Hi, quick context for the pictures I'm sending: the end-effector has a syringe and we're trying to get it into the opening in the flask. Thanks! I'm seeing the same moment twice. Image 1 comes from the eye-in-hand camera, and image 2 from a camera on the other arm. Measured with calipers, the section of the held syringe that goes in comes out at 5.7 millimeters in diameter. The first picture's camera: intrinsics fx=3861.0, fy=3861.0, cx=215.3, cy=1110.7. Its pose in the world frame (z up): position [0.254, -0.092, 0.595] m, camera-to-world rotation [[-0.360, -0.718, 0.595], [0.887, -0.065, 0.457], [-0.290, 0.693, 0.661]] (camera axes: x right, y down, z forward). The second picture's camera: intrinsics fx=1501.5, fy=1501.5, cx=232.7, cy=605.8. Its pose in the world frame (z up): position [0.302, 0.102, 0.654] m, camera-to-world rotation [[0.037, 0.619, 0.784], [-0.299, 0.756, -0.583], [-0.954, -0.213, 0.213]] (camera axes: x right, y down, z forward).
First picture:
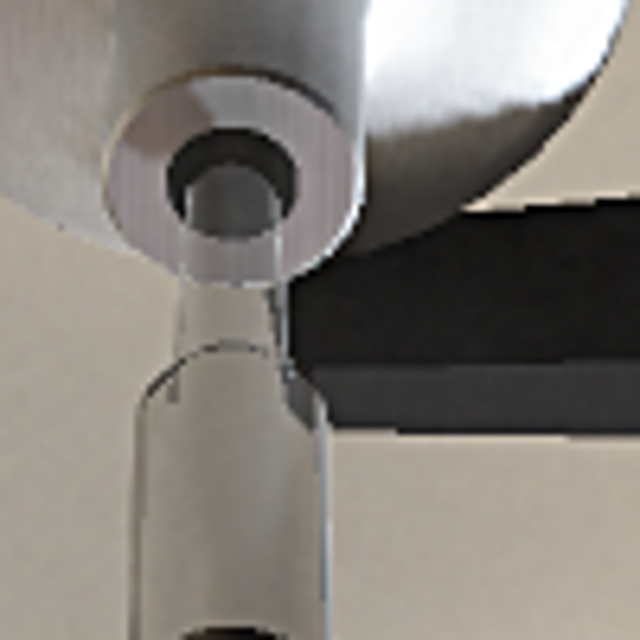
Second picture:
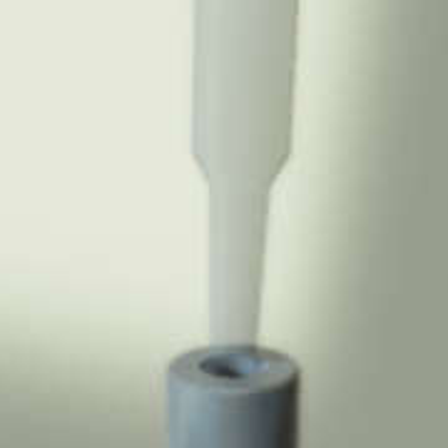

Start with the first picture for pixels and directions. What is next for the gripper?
Swing the syringe's rear end 2° away from the viewer, pivoting on its tip. Then push it straight in.
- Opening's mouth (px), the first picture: (232, 184)
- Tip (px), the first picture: (231, 204)
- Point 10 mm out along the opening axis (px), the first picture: (228, 305)
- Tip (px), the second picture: (233, 348)
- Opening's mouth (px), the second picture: (233, 365)
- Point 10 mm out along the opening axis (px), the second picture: (233, 264)
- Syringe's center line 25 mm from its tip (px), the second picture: (243, 80)
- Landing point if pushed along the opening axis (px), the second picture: (233, 365)
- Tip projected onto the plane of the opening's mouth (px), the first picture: (232, 184)
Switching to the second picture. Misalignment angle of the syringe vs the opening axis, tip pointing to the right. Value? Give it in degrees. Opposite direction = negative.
-2
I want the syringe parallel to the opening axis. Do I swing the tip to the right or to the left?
Right
